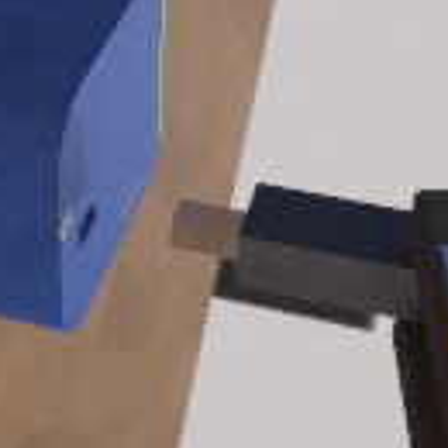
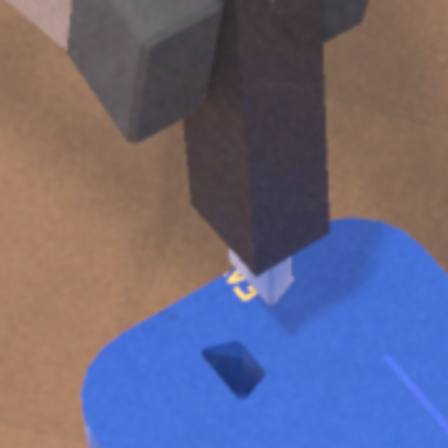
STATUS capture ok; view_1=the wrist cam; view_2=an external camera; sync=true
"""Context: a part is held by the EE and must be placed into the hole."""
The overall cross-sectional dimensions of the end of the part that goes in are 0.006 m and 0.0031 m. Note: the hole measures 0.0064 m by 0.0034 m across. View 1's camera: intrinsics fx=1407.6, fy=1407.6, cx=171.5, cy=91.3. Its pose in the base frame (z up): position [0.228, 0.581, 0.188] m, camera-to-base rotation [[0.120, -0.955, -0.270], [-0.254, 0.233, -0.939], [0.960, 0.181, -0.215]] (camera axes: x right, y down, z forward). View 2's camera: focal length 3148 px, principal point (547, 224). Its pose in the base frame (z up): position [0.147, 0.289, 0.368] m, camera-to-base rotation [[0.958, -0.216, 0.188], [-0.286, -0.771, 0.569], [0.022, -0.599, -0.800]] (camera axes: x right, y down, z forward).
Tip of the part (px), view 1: (176, 219)
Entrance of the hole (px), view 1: (87, 224)
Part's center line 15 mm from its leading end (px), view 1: (310, 245)
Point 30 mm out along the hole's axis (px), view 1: (350, 280)
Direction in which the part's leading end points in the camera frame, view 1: [-0.96, -0.17, 0.20]
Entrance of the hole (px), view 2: (236, 366)
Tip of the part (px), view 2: (264, 275)
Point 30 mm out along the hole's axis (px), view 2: (214, 146)
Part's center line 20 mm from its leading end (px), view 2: (254, 126)
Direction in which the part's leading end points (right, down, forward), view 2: [-0.03, 0.59, 0.81]
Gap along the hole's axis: 10 mm
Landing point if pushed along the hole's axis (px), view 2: (270, 346)
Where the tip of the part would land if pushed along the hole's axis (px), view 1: (86, 200)

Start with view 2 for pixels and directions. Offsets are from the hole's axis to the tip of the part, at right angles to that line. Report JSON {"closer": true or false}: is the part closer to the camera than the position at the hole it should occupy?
{"closer": false}

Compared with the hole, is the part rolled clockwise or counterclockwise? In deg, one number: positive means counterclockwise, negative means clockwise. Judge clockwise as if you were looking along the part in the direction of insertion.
1.4

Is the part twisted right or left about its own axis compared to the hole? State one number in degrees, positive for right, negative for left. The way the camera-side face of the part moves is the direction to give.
1.4

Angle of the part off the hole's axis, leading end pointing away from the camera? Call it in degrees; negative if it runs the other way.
0.9

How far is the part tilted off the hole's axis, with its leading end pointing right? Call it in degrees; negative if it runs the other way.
-0.5

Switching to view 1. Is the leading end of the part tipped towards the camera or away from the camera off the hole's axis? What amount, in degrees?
0.7° towards
